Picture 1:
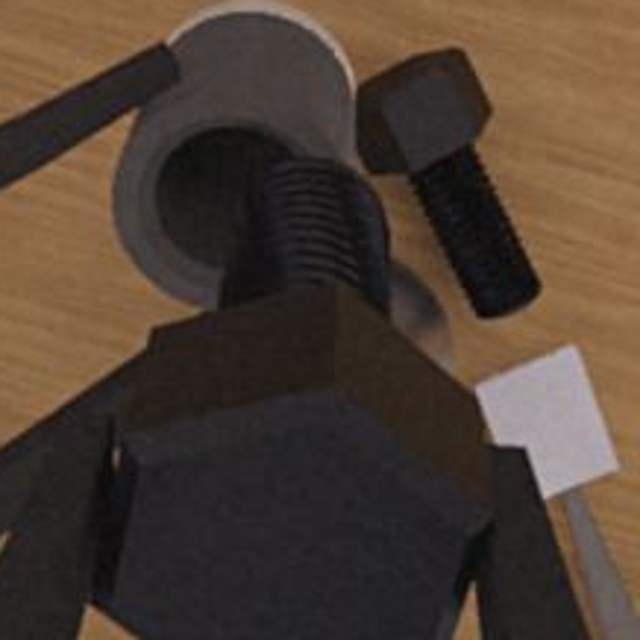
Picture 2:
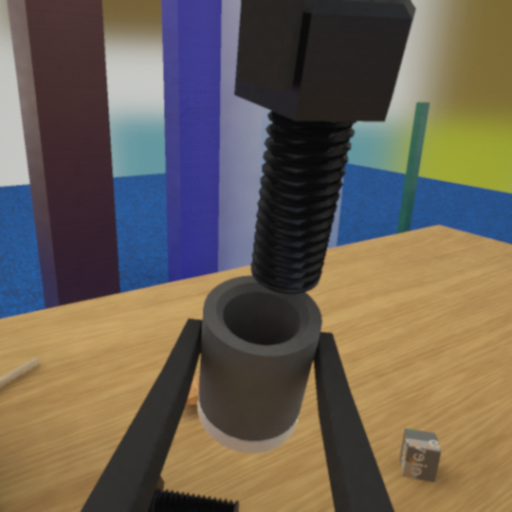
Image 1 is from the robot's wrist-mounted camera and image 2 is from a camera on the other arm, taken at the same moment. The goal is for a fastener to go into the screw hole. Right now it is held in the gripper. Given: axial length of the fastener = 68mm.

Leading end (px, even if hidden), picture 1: [310, 226]
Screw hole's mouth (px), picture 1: [232, 207]
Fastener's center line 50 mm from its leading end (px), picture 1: [293, 453]
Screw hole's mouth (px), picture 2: [262, 311]
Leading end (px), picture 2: [285, 273]
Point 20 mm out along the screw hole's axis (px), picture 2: [272, 250]
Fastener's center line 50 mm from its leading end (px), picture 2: [317, 87]
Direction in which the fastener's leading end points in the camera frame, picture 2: [-0.07, 0.82, 0.57]
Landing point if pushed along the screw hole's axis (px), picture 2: [281, 292]
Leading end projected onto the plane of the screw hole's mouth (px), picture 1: [312, 203]
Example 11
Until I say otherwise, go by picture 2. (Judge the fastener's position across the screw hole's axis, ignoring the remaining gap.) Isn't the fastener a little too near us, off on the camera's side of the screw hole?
No
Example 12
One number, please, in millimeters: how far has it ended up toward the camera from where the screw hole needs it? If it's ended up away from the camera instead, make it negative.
-9.6 mm
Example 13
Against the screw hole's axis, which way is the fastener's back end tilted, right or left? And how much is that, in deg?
0 degrees
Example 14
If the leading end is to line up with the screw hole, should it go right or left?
Left
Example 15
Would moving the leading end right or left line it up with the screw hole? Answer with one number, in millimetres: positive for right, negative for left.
-4.3
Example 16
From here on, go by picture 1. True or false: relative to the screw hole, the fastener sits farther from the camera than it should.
False
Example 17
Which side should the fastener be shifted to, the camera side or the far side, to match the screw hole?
The far side, 1.9 mm.
